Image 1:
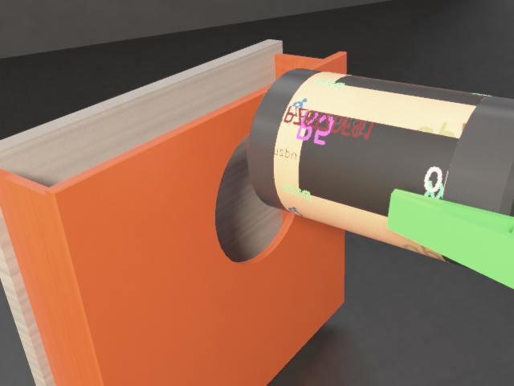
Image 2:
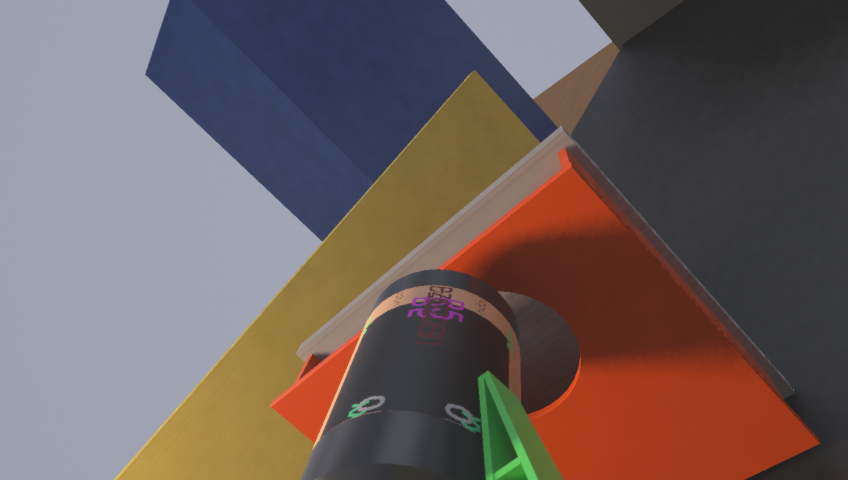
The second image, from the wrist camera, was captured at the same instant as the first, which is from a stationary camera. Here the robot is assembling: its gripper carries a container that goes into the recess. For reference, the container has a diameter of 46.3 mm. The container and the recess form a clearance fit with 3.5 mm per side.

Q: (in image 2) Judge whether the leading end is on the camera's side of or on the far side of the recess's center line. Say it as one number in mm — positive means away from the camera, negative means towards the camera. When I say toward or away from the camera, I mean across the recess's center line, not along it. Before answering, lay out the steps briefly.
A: Image 2: leading end at (443, 333), recess at (498, 360)
Image 1: leading end at (286, 138), recess at (263, 194)
Let g be the gap along the axis, d the offset away from image 2's camera, and s the offset to the right in image 2
s ≈ -18.5 mm
In image 2 it looks -7.2 mm out along the axis: 0.59 g + 0.8 d + 0.06 s = -7.2
In image 1 it looks 1.9 mm out along the axis: 0.84 g - 0.13 d + 0.53 s = 1.9
Solving: g = 11.4 mm, d = -16.1 mm
=> -16.1

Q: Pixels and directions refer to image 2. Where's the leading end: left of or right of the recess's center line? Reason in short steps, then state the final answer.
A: Leading end at (443, 333), recess at (498, 360)
Gap along the axis ≈ 11.6 mm
Pushed straight in, it lands at (447, 313)
Its miss has a component of 56.5 px left
Scale that way ≈ 3.05 px/mm
Offset = 56.5 / 3.05 = 18.5 mm
=> left
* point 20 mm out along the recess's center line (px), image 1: (310, 208)
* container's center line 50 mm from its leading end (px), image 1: (431, 171)
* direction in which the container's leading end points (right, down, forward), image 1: [-0.80, -0.24, 0.55]
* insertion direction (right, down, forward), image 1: [-0.80, -0.24, 0.55]
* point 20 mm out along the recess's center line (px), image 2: (497, 400)
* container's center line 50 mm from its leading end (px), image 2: (419, 455)
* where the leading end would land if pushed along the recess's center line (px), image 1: (258, 131)
